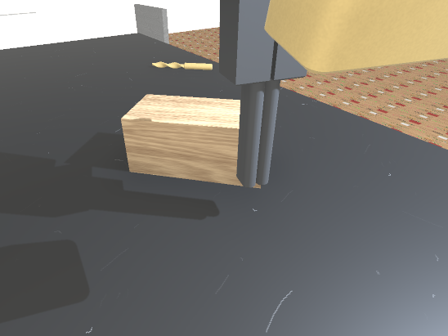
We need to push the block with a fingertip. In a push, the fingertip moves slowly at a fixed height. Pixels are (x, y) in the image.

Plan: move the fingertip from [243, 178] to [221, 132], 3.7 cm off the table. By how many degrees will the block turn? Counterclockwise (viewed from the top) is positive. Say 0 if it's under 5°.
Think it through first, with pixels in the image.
In the image, it goes mostly up.
The center of mass is at [198, 137]. Projected to the push's height, it's at [198, 125].
The push's line passes right of the center of mass.
Pushing up, right of the center of mass, turns it counterclockwise.
Answer: 21
